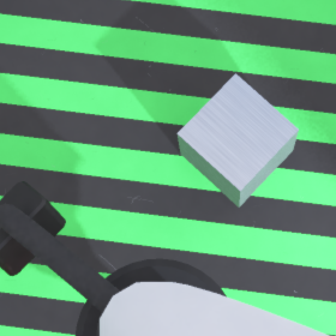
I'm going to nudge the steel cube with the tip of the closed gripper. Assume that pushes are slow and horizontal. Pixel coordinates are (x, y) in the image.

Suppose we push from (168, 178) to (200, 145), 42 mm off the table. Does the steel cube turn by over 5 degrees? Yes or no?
Yes
